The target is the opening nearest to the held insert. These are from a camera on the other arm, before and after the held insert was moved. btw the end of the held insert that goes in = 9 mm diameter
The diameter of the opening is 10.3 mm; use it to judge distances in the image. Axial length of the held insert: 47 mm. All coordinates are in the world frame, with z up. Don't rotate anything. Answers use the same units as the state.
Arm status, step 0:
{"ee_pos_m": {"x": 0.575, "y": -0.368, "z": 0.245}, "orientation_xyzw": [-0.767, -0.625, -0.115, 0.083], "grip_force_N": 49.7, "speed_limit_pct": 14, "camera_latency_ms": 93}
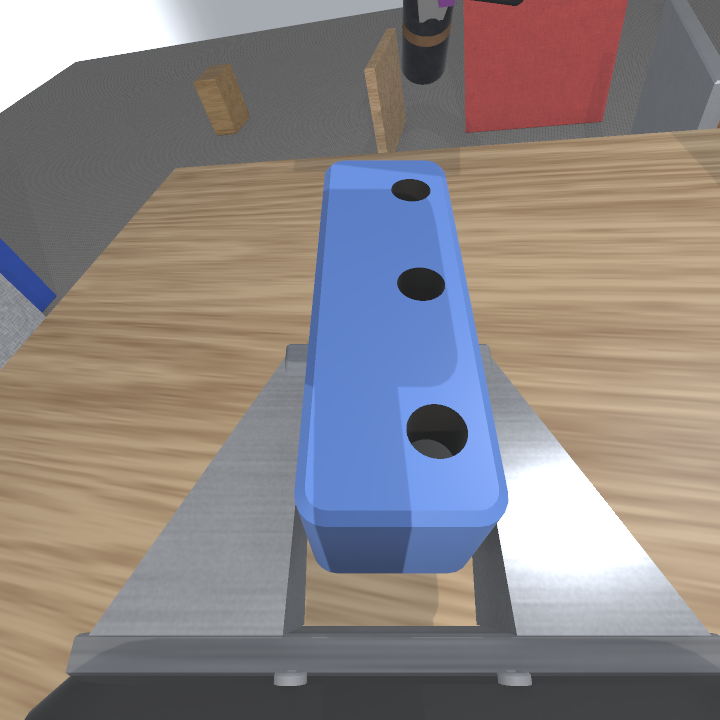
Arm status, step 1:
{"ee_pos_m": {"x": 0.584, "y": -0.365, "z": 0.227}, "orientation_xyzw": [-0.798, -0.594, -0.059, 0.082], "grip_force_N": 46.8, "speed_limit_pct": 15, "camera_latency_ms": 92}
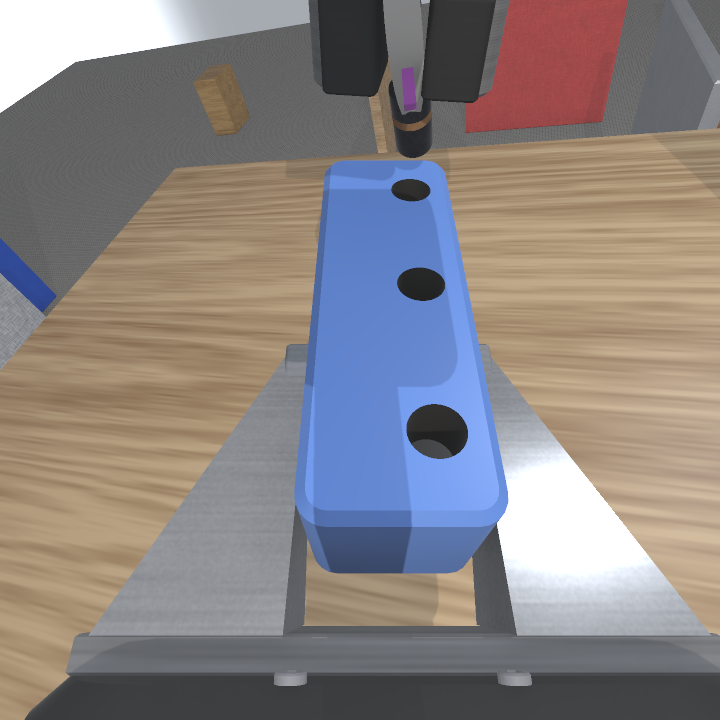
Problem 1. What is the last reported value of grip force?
46.8 N

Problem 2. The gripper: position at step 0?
{"x": 0.575, "y": -0.368, "z": 0.245}

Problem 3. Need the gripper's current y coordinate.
-0.365
